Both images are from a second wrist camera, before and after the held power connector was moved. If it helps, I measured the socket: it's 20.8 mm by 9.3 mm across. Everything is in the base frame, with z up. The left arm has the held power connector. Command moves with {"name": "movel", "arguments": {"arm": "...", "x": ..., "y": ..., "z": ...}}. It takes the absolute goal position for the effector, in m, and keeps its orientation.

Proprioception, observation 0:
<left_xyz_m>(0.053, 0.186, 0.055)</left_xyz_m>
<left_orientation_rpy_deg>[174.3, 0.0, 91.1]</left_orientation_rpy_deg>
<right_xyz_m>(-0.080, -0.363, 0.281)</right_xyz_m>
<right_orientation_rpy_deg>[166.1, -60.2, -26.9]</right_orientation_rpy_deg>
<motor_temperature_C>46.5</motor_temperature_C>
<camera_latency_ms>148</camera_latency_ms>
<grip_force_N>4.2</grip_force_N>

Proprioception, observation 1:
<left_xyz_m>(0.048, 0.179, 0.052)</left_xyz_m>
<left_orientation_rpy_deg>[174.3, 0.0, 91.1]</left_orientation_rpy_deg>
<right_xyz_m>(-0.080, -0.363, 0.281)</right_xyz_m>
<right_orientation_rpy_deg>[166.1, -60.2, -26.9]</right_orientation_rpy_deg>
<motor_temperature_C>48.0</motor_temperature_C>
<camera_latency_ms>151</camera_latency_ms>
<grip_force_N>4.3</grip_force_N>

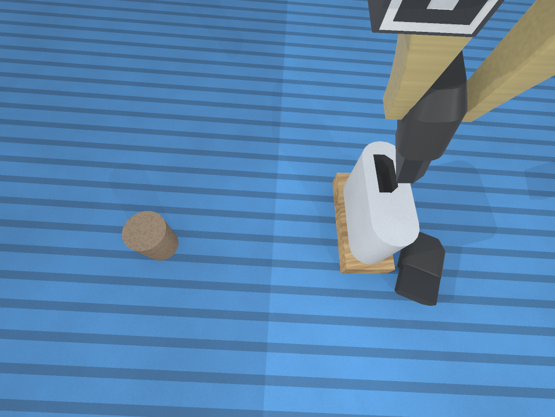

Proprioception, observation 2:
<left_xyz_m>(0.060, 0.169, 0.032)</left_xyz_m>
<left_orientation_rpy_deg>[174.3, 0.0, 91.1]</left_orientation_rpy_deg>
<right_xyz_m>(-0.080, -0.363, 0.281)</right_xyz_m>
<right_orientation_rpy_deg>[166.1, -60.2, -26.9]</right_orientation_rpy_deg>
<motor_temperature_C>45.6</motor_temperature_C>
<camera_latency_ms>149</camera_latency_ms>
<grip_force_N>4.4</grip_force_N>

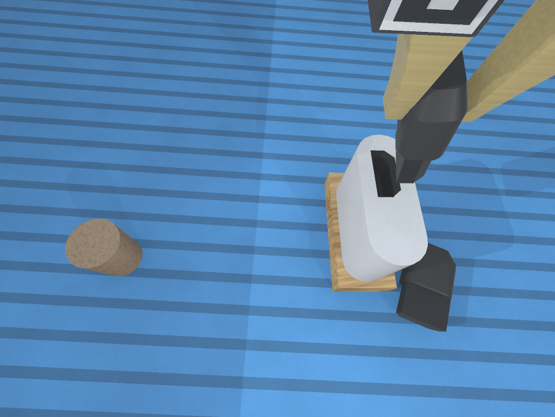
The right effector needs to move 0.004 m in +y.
{"name": "movel", "arguments": {"arm": "right", "x": -0.080, "y": -0.359, "z": 0.281}}

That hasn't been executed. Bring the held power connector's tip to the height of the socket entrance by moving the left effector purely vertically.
{"name": "movel", "arguments": {"arm": "left", "x": 0.060, "y": 0.169, "z": 0.022}}
